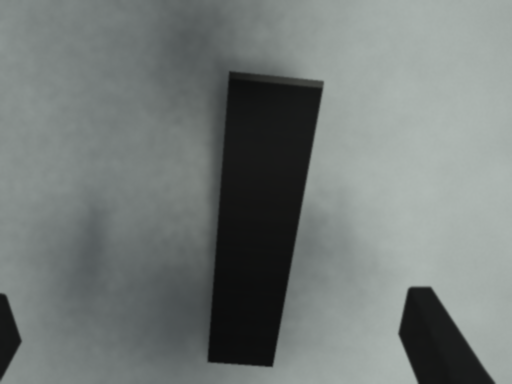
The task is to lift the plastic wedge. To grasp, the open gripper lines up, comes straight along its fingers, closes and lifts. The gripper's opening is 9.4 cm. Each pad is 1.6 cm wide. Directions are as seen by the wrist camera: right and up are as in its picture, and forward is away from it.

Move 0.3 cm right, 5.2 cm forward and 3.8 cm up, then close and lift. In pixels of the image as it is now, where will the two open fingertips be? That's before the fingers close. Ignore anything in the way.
(100, 170) and (366, 168)

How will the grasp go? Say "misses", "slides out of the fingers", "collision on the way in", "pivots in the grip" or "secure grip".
secure grip

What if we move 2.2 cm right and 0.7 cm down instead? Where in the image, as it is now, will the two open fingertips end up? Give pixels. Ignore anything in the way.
(106, 346) and (492, 339)
